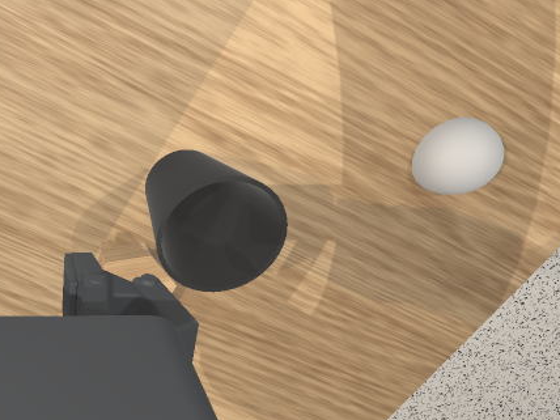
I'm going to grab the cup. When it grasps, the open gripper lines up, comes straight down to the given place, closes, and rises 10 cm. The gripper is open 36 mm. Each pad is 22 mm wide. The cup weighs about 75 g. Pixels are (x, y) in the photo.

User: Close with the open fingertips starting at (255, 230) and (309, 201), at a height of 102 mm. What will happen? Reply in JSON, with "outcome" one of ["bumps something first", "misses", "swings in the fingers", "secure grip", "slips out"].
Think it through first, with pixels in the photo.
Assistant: Way in: clear.
Between the pads: nothing. They close 9 mm short of it.
Answer: {"outcome": "misses"}
